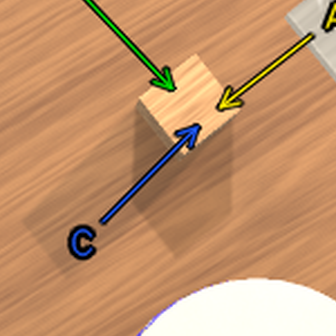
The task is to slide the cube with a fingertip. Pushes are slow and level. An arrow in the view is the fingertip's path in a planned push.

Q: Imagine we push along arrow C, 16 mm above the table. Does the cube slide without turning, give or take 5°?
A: No.
